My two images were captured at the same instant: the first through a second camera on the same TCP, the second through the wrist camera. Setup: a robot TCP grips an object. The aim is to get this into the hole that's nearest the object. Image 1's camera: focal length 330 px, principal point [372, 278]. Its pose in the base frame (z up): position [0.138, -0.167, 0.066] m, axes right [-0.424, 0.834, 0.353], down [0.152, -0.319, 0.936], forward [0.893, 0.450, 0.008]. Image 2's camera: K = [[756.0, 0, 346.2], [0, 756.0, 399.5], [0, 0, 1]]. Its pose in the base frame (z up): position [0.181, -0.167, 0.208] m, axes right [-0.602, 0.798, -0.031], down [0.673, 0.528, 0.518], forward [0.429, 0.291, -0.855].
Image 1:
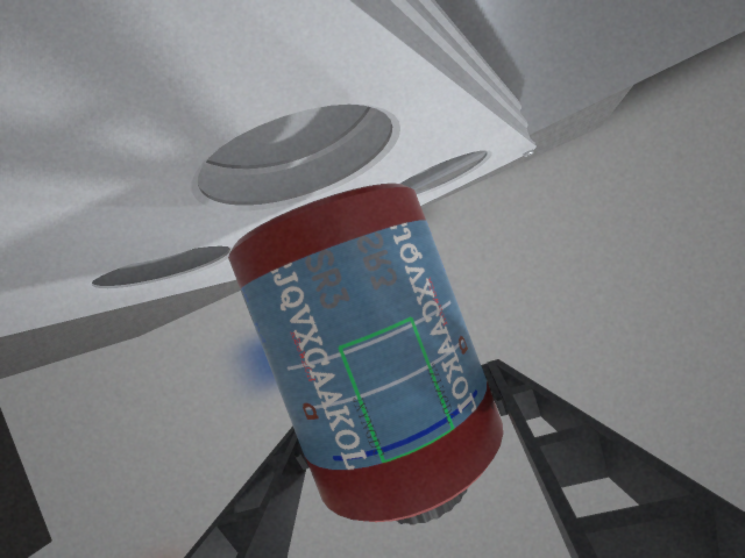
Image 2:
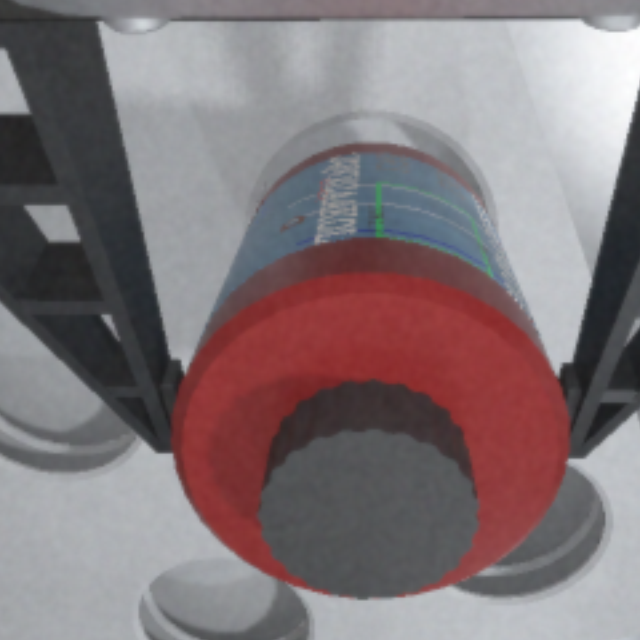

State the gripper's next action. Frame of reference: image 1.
It's lined up and straight, so guide it straight in.
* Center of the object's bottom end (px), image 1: [323, 222]
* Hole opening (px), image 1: [303, 169]
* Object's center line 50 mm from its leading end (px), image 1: [381, 375]
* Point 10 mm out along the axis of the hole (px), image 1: [314, 200]
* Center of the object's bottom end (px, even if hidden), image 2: [370, 270]
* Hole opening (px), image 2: [370, 244]
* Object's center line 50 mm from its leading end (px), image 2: [369, 380]
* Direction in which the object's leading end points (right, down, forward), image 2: [0.03, -0.52, 0.85]
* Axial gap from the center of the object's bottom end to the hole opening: 0.0174 m
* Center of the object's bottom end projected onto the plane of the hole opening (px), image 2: [370, 244]
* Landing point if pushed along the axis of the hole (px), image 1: [303, 169]
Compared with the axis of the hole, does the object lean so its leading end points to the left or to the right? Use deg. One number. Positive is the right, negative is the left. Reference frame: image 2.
0
